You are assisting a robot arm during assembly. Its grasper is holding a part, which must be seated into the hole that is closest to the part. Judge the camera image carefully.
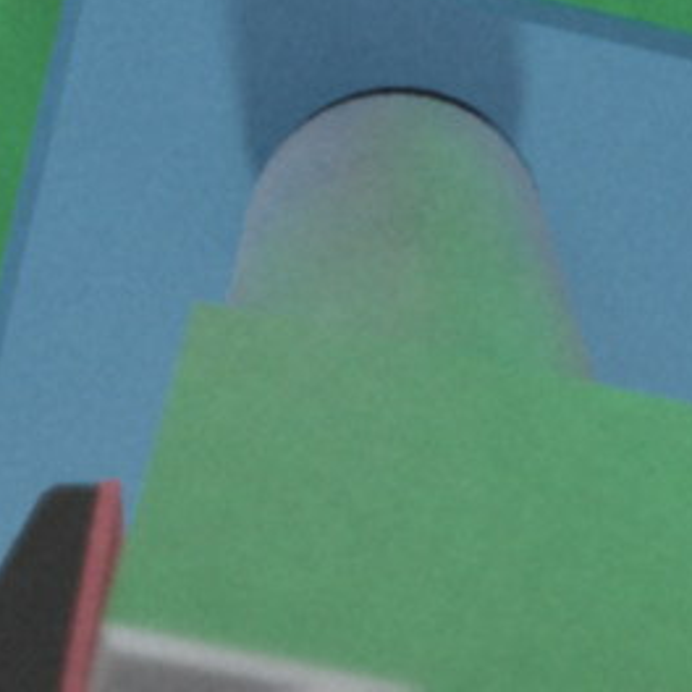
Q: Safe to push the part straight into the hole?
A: No. Swing the part's back end 4 degrees right and 7 degrees up in the image, pivoting on its tip. Shift the part 1.1 mm right and 1.1 mm down in the image. Then slide it straight in.
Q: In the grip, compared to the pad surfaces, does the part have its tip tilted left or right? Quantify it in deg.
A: 0 degrees
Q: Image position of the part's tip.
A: (395, 241)
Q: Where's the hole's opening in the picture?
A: (397, 232)
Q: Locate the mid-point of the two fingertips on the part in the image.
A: (376, 506)
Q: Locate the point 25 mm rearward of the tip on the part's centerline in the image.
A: (399, 344)
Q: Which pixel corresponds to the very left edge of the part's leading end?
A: (245, 240)
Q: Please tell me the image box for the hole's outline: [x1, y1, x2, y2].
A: [251, 86, 542, 378]
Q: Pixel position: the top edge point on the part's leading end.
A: (395, 94)
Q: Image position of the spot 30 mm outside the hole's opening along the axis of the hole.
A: (430, 302)
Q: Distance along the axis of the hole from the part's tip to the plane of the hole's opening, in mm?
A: Unclear when looking along the axis: roughly 0 to 19 mm. A side view would help.
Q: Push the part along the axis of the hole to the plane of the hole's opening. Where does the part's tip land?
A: (385, 220)
